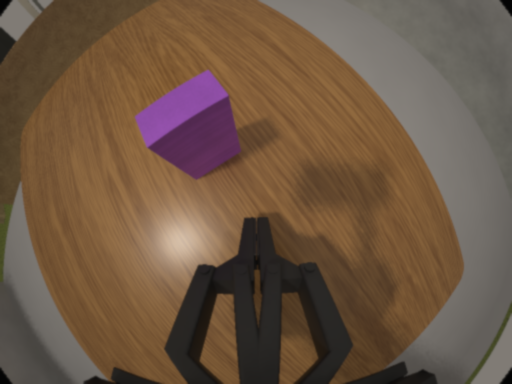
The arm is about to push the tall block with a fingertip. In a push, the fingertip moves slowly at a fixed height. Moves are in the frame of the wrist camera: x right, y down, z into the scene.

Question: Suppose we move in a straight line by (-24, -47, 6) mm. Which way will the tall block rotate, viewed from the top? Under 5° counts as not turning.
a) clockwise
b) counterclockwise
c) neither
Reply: b

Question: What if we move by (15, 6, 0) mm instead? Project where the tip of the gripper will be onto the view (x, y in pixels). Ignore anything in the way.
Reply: (281, 235)

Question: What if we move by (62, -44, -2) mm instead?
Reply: (356, 150)
